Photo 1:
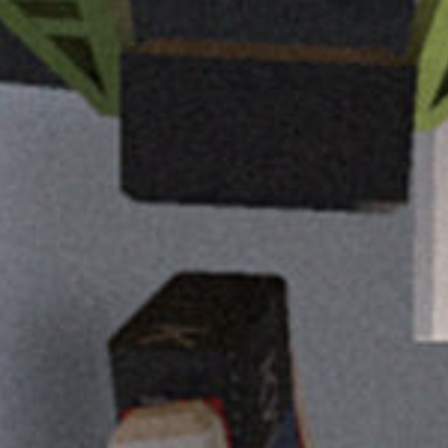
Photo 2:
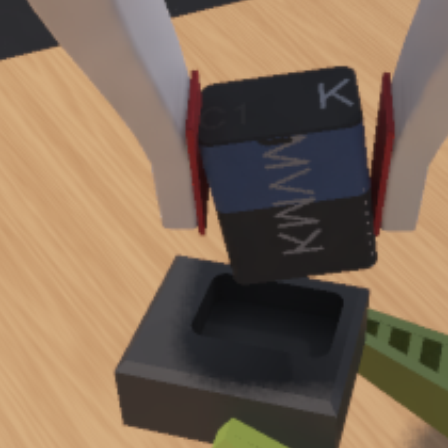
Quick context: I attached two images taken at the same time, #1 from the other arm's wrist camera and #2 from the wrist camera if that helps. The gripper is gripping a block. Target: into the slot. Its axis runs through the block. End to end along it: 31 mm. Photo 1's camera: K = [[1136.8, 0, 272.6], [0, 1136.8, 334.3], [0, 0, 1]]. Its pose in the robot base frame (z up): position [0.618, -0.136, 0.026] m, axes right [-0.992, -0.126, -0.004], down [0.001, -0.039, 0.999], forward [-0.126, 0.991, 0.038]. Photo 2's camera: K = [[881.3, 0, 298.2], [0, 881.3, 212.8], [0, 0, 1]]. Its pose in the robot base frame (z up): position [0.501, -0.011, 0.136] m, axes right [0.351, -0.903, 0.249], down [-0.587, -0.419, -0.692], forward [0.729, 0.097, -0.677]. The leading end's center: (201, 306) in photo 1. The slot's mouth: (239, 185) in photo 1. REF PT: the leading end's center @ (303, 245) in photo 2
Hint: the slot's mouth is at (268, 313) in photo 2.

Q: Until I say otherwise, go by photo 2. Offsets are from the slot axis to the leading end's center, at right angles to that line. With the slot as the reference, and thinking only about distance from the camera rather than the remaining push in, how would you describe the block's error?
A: Further from the camera than the target
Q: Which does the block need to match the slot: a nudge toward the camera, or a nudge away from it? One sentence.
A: It needs a nudge toward the camera.
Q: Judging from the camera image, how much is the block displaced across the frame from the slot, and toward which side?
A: 6 mm toward the right
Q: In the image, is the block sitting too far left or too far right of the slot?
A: Right
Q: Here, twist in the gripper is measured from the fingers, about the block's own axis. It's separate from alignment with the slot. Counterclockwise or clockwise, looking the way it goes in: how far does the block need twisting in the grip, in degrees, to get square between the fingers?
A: clockwise, 3 degrees
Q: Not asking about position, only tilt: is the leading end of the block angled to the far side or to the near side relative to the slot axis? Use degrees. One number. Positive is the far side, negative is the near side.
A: 4
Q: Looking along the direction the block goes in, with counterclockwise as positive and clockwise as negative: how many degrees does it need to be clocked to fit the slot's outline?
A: -16°
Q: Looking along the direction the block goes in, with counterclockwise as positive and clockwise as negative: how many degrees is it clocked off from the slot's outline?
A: 16°
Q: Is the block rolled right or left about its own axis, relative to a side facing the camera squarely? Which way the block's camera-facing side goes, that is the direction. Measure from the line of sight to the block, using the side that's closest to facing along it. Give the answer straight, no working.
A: left
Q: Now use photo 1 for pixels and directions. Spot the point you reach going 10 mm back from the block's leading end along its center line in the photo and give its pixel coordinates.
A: (208, 381)
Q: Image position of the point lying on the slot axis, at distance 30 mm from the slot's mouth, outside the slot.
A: (231, 416)
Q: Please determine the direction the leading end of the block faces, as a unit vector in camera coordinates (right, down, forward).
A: [-0.07, -0.91, -0.40]
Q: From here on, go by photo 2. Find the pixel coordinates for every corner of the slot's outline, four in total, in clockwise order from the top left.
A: (216, 271), (346, 294), (327, 359), (187, 332)
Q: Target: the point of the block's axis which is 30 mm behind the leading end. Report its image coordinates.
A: (278, 105)
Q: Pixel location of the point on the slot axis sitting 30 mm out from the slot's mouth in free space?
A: (267, 179)
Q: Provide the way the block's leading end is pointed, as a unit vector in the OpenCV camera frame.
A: [0.13, 0.72, 0.68]
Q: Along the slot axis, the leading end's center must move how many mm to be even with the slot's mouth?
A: 14 mm
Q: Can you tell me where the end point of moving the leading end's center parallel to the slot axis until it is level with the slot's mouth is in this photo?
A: (302, 303)
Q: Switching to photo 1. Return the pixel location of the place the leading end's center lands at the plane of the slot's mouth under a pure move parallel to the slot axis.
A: (204, 191)
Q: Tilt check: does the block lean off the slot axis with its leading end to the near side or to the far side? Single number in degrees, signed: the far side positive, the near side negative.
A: -7
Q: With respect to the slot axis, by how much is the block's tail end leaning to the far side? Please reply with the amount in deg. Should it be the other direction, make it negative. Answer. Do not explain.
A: 7
